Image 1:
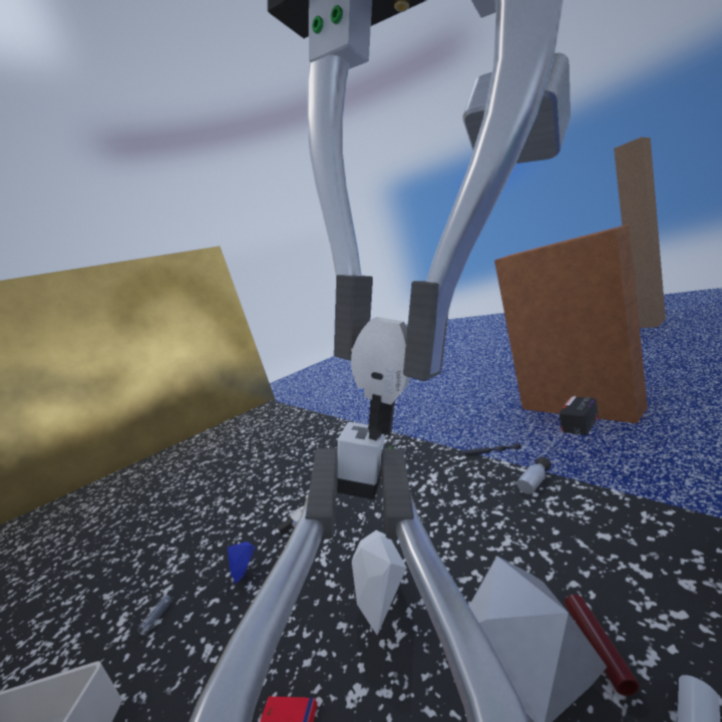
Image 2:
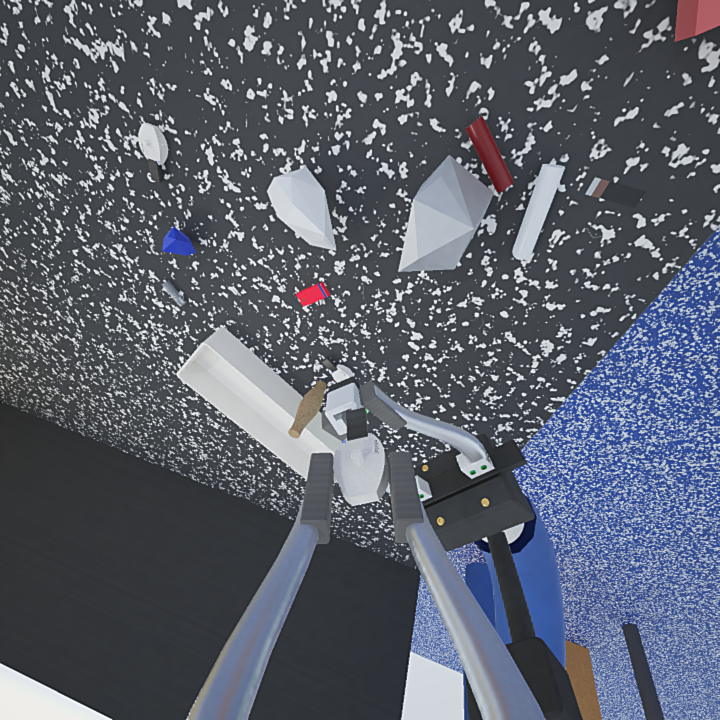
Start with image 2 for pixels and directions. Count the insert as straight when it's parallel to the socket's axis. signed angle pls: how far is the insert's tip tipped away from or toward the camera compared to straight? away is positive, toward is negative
-3°
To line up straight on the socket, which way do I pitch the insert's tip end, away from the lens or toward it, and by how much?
Away from the lens, 3°
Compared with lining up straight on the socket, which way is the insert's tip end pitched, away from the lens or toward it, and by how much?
Toward the lens, 3°
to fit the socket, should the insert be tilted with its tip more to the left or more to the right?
right
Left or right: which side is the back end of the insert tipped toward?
Right
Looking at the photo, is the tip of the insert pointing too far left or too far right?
It's pointing too far left.
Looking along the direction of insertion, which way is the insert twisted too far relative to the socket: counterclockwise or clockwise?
clockwise
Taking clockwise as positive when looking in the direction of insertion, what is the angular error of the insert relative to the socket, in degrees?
12°
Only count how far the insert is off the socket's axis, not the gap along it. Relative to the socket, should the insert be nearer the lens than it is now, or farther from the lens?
Farther
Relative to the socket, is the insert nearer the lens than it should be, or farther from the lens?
Nearer
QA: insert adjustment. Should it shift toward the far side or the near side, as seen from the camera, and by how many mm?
Far side, 2.5 mm
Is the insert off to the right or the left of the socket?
It's off to the right.
